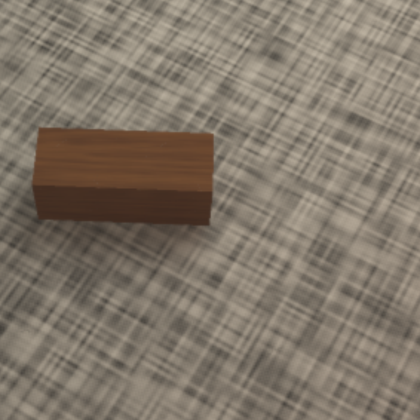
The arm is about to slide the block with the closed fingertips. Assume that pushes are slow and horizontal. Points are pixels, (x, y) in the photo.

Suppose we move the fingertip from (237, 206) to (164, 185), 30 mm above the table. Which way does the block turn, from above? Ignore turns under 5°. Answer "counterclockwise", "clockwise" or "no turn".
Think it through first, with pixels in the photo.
In the photo, it goes mostly left.
The center of mass is at (124, 176).
The push's line passes through the center of mass.
Pushing left, through the center of mass, slides it with almost no turn.
Answer: no turn
